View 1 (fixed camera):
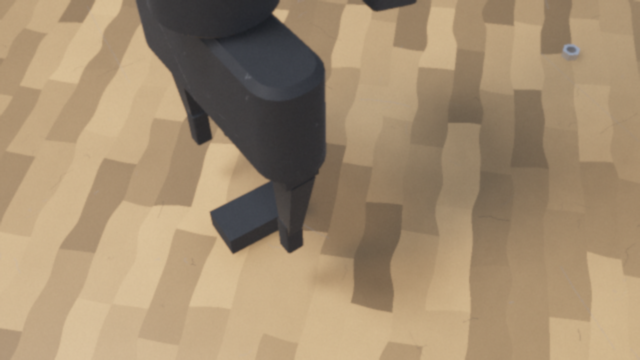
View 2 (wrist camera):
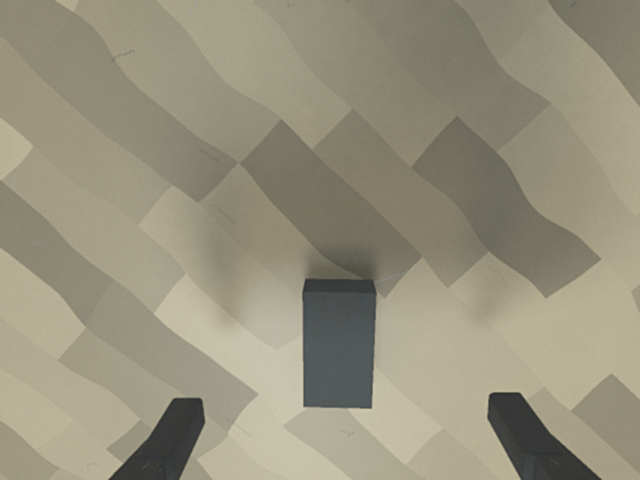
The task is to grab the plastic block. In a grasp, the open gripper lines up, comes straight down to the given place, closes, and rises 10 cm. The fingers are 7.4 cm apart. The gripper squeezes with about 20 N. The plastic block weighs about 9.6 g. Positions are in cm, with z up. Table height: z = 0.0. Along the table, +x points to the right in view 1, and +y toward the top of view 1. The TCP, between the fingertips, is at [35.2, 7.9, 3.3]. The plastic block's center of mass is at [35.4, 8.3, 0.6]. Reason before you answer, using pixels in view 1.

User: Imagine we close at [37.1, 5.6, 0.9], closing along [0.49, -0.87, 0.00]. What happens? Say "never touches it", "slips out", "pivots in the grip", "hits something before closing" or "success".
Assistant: Open fingertips: [251, 203] and [320, 312]
Their height above the table: 0.9 cm
Way in: a finger hits the plastic block at [256, 197].
Answer: hits something before closing
